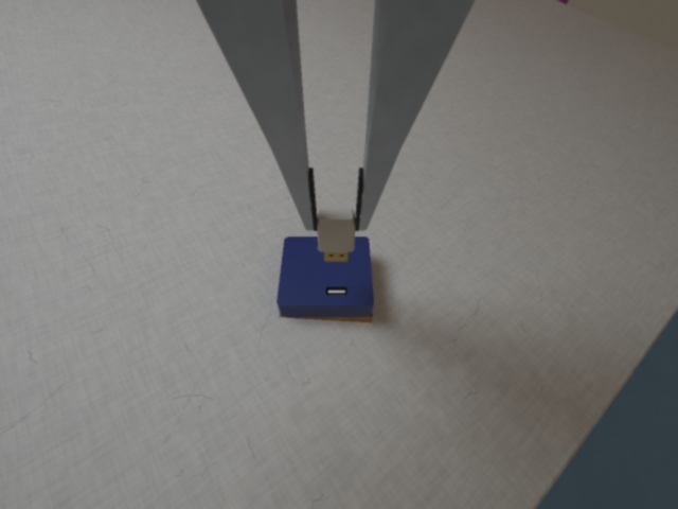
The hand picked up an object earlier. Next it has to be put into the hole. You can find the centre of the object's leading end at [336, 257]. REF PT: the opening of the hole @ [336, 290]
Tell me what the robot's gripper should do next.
It's lined up and straight, so guide it straight in.
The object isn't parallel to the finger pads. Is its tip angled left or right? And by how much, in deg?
0°
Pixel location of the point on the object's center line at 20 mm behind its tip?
[336, 233]
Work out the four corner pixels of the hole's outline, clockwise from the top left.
[325, 286], [347, 286], [347, 295], [325, 295]
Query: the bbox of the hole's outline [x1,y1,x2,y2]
[325, 286, 347, 295]
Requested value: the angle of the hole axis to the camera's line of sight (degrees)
32
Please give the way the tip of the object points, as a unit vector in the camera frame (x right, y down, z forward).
[0.00, 0.61, 0.79]
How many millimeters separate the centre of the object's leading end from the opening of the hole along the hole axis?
35.0 mm
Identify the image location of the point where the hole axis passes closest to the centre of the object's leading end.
[336, 257]
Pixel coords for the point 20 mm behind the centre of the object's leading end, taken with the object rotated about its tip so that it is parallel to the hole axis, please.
[336, 233]
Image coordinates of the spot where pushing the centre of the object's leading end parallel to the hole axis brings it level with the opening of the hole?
[336, 290]
